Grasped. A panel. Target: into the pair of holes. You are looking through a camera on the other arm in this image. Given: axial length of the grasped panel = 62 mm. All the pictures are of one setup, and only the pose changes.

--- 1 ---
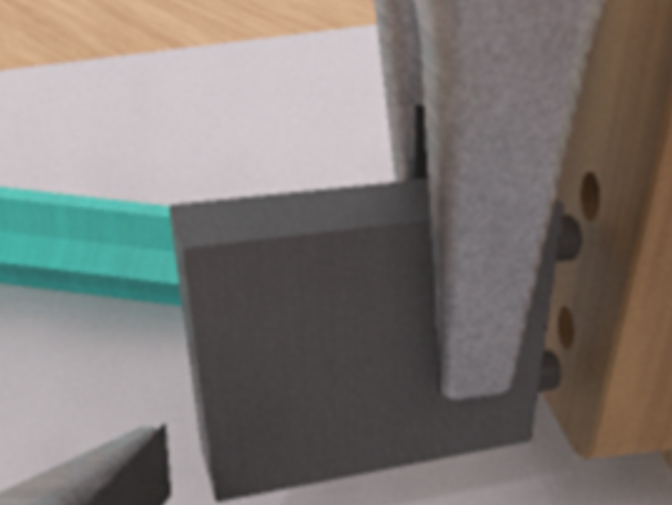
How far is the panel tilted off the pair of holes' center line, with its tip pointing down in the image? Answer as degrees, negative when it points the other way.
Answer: -3
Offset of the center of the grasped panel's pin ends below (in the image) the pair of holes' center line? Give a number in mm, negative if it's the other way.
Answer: 7
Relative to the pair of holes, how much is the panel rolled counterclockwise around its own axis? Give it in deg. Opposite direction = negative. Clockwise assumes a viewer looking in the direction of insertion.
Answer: 4
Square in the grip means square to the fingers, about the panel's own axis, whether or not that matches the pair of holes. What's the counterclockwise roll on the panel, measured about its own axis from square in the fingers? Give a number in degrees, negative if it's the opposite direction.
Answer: 0
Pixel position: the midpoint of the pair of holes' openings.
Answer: [577, 265]
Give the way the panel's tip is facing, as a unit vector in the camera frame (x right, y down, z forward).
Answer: [0.94, -0.17, 0.28]

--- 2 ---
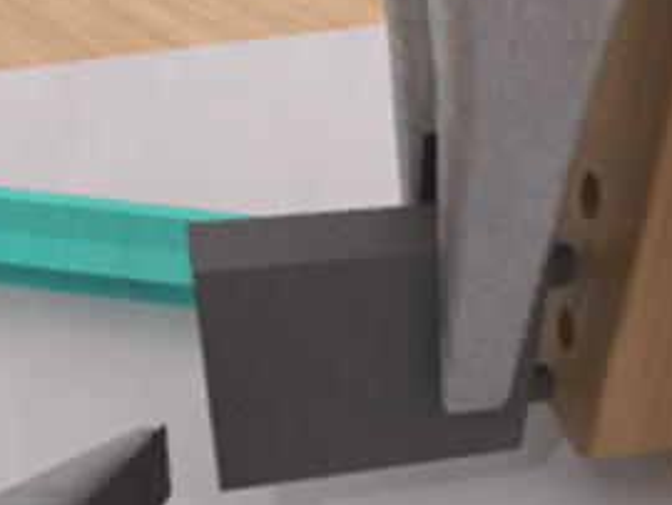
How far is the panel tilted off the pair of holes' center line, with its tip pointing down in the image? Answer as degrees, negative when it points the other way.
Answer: -1
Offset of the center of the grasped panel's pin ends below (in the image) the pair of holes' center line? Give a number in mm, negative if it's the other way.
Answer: 10
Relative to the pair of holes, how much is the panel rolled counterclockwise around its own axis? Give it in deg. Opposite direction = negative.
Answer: -1
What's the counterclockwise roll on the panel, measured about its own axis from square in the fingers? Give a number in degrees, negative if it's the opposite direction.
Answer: -5
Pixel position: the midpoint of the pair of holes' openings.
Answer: [577, 265]
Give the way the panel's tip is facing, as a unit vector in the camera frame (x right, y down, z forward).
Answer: [0.97, -0.13, 0.22]

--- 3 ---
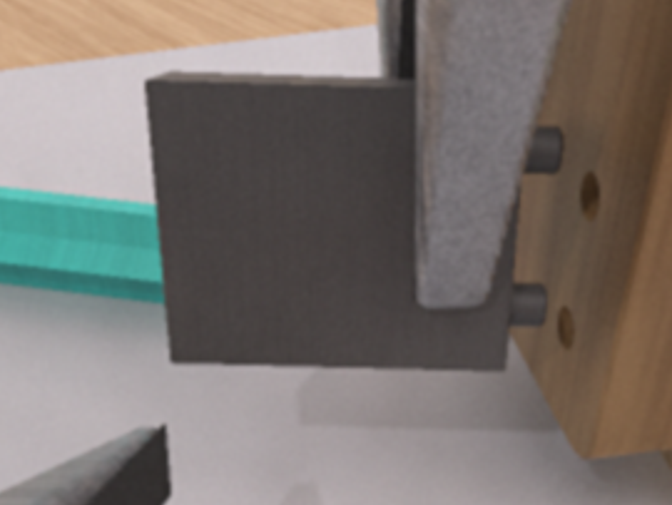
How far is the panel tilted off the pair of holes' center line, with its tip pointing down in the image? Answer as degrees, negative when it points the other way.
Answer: 6
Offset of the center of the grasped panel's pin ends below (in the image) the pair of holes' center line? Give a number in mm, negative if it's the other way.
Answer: -6
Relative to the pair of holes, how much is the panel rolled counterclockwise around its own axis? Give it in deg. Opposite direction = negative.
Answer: 14
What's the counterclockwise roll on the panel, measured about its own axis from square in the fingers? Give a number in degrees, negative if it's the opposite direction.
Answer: 14
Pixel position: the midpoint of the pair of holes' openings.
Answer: [577, 265]
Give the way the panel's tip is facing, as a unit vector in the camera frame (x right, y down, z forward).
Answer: [1.00, 0.02, 0.02]

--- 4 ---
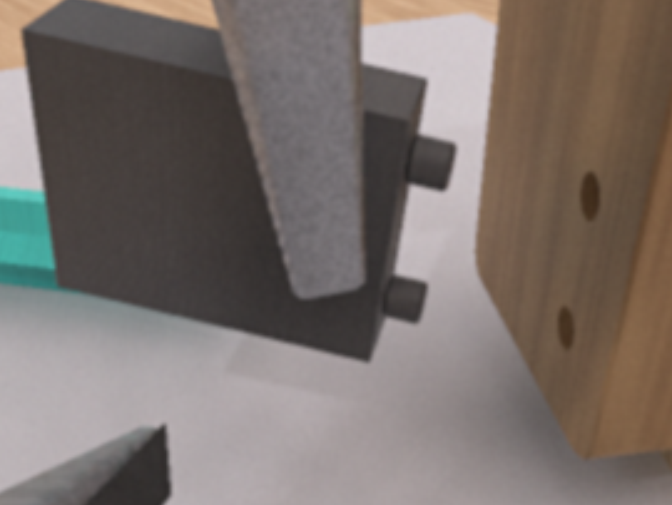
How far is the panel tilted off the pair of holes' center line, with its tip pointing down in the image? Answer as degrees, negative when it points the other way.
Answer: 18
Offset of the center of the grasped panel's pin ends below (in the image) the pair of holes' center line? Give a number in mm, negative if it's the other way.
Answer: -6
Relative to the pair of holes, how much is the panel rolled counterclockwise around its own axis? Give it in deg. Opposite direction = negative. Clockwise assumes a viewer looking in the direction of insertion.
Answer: -5
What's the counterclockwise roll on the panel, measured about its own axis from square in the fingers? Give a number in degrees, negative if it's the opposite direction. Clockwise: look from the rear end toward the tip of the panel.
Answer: -6
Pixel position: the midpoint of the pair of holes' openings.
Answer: [577, 265]
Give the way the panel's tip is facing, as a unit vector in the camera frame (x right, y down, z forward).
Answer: [0.97, 0.24, -0.03]
